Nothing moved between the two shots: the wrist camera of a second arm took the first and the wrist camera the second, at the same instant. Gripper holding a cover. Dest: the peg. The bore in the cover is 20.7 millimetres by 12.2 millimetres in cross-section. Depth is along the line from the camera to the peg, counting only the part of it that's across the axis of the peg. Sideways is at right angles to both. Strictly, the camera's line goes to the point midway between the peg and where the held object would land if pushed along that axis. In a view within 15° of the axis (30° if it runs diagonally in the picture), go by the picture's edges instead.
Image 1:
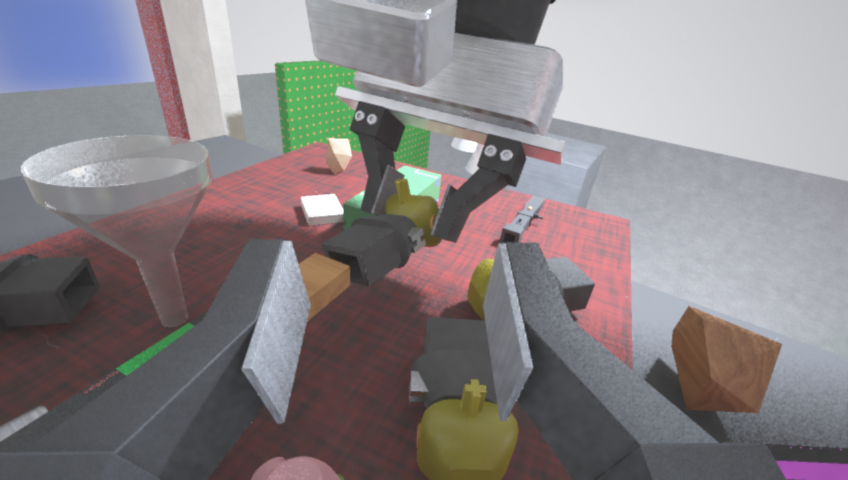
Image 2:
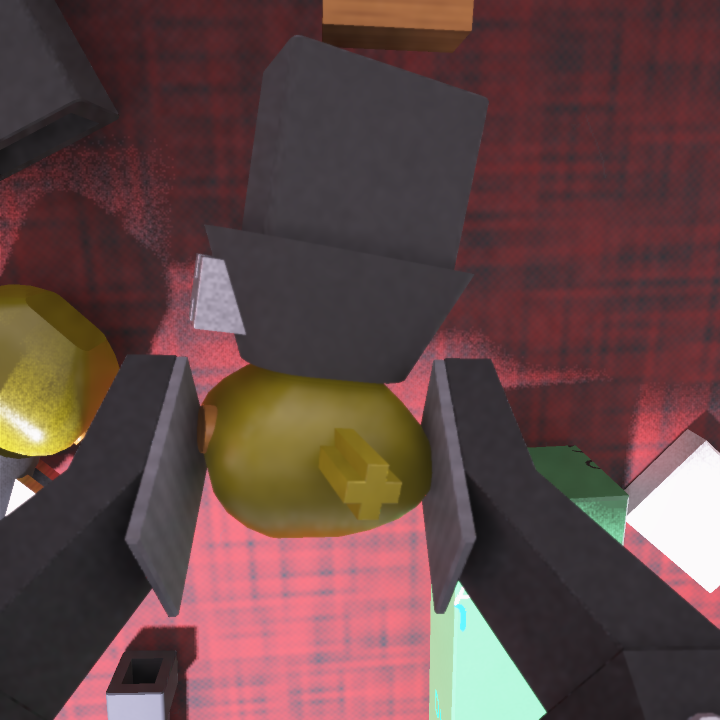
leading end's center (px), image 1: x=344, y=264
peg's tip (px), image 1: x=332, y=269
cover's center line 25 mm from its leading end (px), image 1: x=380, y=241
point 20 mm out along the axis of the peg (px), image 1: x=358, y=250
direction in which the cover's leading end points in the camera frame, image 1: [-0.58, 0.44, -0.68]
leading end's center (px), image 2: x=372, y=84
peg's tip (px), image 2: x=392, y=39
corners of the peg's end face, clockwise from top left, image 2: x=322, y=23, x=471, y=31, x=452, y=52, x=322, y=46
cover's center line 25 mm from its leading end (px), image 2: x=341, y=264
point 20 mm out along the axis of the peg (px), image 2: x=387, y=191
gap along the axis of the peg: 5.8 mm
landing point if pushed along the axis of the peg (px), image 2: x=373, y=38
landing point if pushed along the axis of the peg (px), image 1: x=337, y=270
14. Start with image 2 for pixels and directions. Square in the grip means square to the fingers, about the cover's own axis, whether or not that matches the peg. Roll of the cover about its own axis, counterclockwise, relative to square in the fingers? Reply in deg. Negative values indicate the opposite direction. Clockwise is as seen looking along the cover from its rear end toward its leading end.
-18.3
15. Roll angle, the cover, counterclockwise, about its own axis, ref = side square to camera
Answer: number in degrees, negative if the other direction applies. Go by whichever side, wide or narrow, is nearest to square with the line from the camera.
-19.2
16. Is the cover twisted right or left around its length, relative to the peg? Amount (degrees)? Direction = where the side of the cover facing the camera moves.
16.2° right
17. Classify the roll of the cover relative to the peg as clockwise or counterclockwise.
clockwise
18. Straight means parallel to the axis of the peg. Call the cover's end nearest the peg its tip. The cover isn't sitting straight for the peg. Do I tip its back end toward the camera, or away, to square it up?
Away
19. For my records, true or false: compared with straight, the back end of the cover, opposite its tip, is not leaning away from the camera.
True
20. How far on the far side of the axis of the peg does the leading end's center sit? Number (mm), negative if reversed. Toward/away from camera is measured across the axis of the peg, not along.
-0.4
